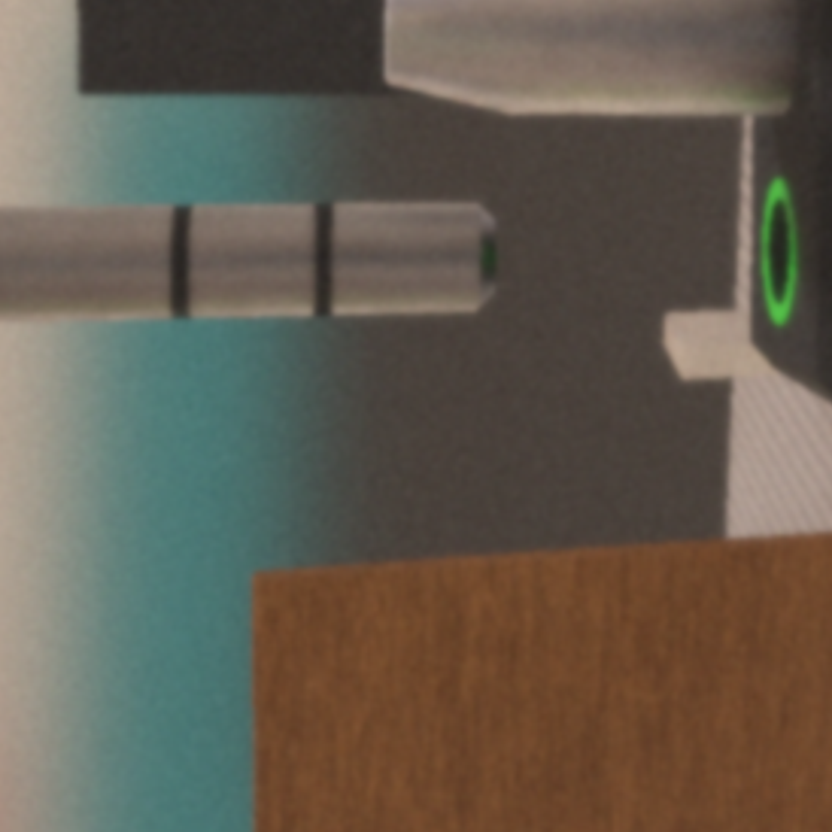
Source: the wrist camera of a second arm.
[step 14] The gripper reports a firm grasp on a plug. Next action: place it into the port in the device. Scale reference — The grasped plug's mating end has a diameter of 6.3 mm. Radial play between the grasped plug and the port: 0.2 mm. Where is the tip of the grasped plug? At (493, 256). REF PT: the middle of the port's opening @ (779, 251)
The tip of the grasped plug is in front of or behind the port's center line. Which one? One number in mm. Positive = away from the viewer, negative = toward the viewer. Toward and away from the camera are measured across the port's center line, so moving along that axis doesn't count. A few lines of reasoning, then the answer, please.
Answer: Tip at (493, 256), port at (779, 251)
Gap along the axis ≈ 17.2 mm
Pushed straight in, it lands at (779, 252)
Its miss has a component of 0.2 px toward the viewer
Scale that way ≈ 3.5 px/mm
Offset = 0.2 / 3.5 = 0.1 mm
So: -0.1
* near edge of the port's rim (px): (791, 251)
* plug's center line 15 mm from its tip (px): (221, 260)
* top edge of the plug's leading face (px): (493, 219)
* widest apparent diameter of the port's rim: 108 px
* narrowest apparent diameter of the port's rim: 23 px
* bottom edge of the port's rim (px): (779, 305)
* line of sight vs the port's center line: 78°
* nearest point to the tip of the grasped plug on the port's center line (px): (492, 255)
